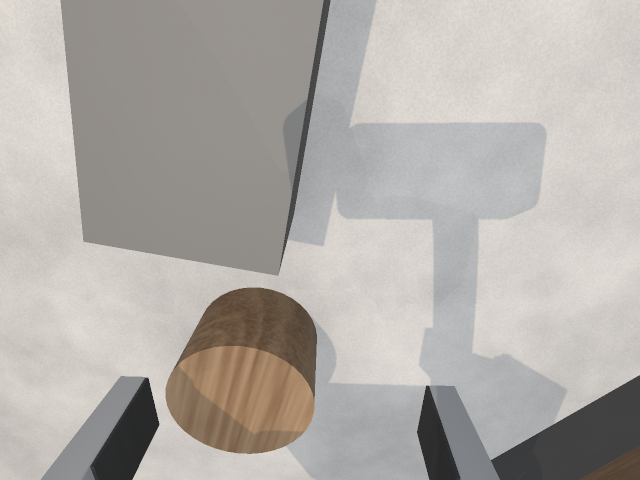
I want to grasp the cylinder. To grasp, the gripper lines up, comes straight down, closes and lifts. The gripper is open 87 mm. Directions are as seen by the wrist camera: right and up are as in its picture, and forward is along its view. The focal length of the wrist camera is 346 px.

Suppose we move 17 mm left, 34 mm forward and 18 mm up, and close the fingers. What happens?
It's held firmly, and lifts cleanly.
